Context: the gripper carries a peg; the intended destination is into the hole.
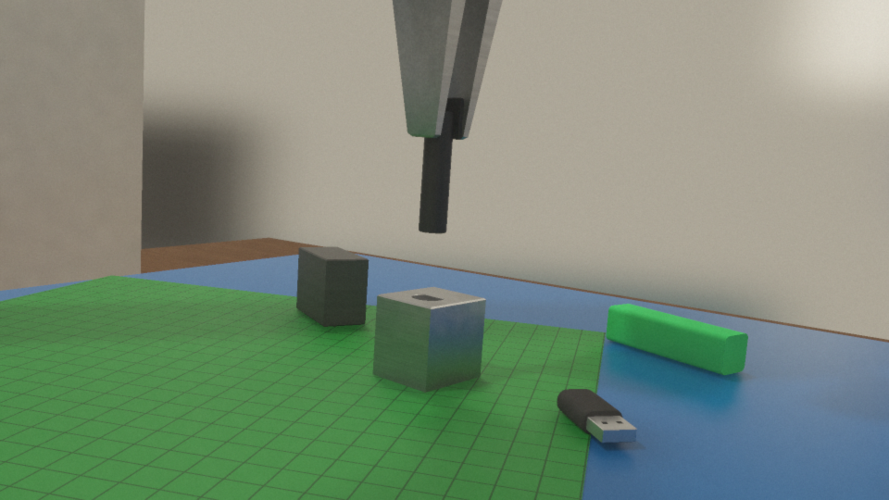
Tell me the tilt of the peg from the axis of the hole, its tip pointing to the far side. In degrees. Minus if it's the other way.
0
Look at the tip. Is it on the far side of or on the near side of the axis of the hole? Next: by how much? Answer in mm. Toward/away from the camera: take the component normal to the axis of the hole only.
Near side, 0.5 mm
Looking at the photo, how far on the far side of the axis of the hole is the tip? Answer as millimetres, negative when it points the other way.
-0.5
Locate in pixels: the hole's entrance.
(427, 297)
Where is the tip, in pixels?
(432, 231)
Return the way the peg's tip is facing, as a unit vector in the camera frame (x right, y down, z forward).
[-0.07, 0.99, 0.13]
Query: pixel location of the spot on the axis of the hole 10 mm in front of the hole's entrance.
(429, 272)
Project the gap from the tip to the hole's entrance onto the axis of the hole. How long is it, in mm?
25.9 mm
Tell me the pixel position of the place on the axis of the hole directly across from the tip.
(432, 231)
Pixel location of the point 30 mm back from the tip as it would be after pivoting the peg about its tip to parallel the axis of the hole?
(437, 153)
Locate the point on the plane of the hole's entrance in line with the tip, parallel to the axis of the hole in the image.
(428, 297)
